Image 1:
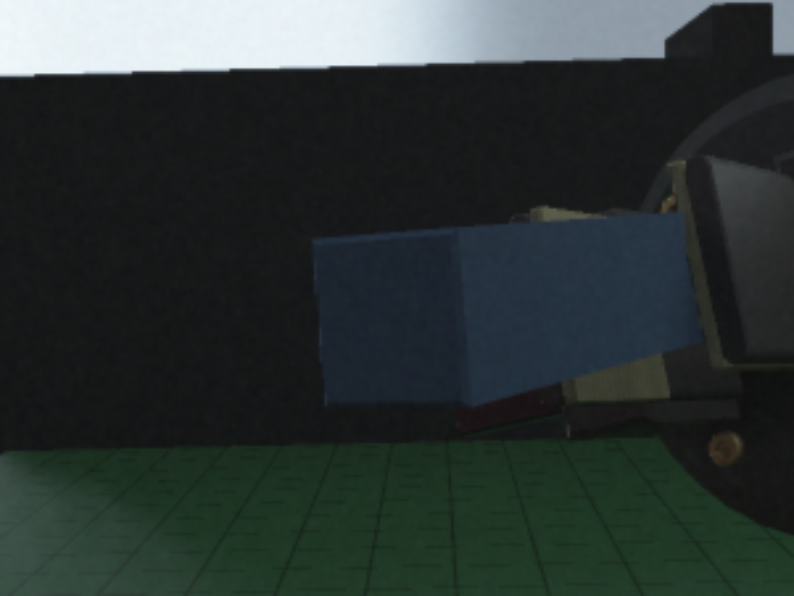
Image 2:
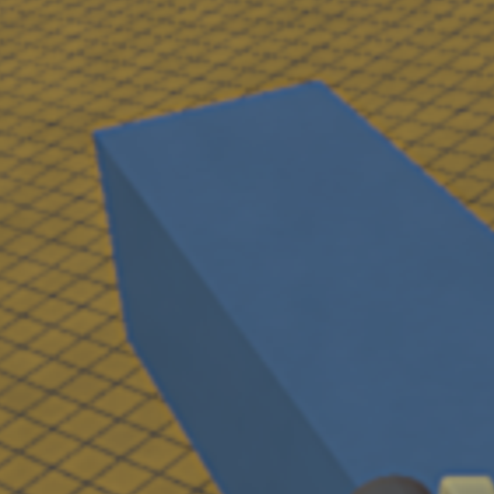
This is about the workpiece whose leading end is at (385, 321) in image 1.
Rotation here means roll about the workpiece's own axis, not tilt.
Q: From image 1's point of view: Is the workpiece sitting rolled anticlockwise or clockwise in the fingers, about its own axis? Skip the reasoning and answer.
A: Clockwise

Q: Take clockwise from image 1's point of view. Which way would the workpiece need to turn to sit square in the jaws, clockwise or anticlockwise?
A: Anticlockwise

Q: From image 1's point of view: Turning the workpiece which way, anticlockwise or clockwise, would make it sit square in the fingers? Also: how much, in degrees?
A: 12° anticlockwise

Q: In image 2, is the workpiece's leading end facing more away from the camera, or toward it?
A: Away
